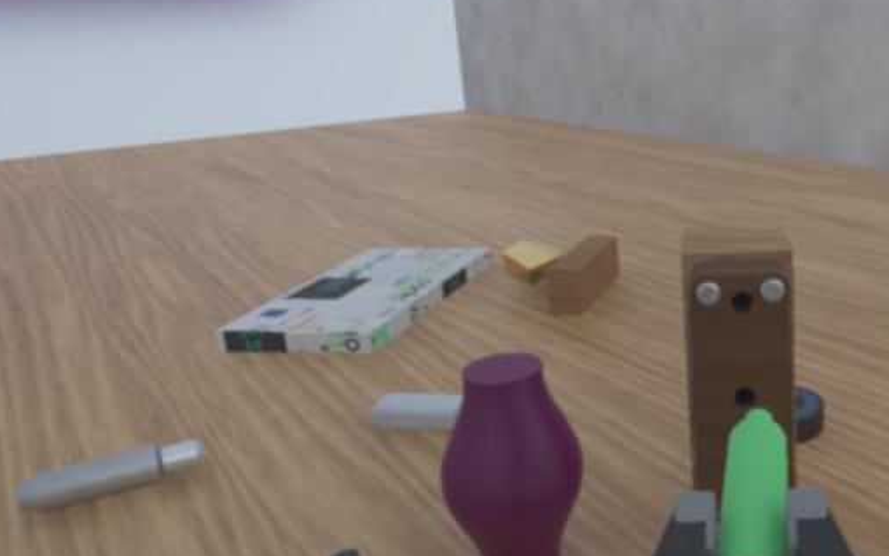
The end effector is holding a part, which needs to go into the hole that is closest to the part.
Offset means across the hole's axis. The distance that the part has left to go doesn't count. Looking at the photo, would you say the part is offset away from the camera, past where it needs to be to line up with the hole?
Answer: Yes
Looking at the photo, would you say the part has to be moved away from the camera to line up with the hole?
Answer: No
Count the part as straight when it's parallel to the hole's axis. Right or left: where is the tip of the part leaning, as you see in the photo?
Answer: right
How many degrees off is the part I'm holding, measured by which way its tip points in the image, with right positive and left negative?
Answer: 6°
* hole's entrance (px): [742, 302]
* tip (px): [758, 420]
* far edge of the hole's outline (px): [743, 312]
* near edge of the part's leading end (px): [757, 408]
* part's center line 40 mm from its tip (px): [753, 537]
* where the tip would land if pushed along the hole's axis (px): [741, 310]
